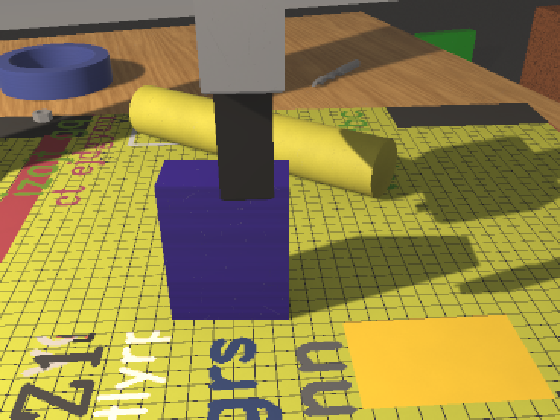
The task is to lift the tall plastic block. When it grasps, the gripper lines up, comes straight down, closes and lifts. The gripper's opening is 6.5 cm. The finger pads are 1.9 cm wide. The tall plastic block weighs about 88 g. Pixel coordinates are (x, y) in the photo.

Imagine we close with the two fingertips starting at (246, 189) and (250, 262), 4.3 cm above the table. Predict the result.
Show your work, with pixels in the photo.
Way in: clear.
The fingers overlap it by 2.5 cm from their tips.
Width at the pads: 2.7 cm
Once gripped, the pads press on it head-on.
Weight: about 88 g
Center of mass: (228, 241), 0.9 cm horizontally from the middle of where it's gripped
The pads can hold that.
Answer: It's held firmly, and lifts cleanly.
